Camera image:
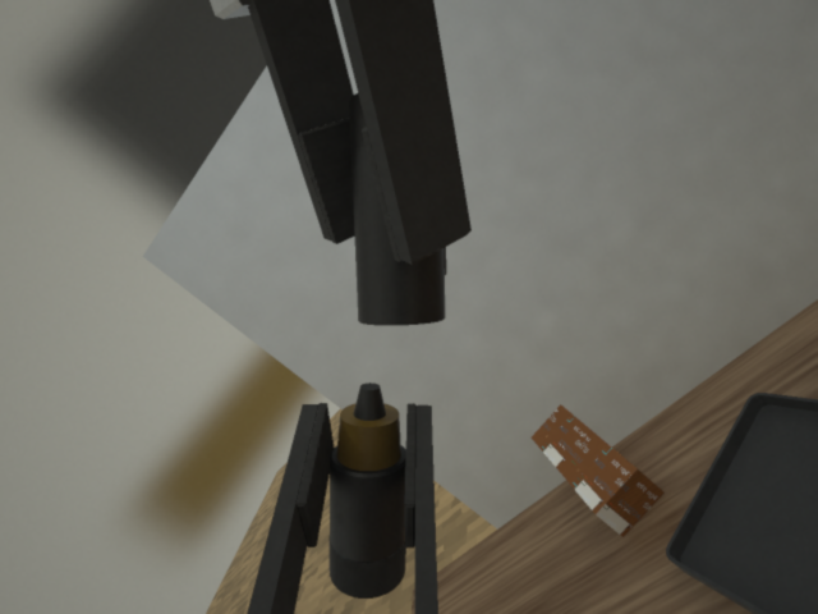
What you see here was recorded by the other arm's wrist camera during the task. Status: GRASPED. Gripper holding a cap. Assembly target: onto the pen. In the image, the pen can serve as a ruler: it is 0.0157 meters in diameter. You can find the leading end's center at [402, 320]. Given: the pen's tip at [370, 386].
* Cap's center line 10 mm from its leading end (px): [400, 276]
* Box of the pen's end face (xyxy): [360, 382, 380, 390]
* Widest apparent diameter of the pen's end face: 20 px
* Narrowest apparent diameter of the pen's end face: 7 px
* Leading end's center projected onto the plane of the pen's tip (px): [400, 387]

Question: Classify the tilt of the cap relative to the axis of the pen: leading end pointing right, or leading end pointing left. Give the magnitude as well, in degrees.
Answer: Right, 3°

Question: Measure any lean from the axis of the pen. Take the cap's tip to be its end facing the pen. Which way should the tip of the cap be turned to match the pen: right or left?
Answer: Left
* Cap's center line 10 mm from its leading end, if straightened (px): [403, 276]
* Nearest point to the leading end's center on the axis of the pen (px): [371, 318]

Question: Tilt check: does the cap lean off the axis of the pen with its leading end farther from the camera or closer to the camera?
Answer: Closer

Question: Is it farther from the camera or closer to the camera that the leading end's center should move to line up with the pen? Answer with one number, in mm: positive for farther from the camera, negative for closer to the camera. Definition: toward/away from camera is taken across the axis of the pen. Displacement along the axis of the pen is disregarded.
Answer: 1

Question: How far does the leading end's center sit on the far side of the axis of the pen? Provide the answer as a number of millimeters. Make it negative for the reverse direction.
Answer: -1
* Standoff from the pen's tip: 16 mm
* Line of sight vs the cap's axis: 84°
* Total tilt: 8°
